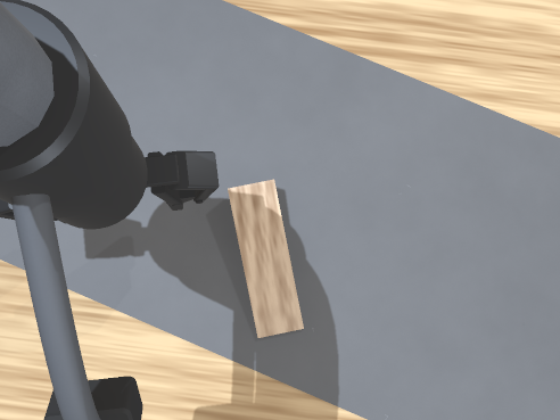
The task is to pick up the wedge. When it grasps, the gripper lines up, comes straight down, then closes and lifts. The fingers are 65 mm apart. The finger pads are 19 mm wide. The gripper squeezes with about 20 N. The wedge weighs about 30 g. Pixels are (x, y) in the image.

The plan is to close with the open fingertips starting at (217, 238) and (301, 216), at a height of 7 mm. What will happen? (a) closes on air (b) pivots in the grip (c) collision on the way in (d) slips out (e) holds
e
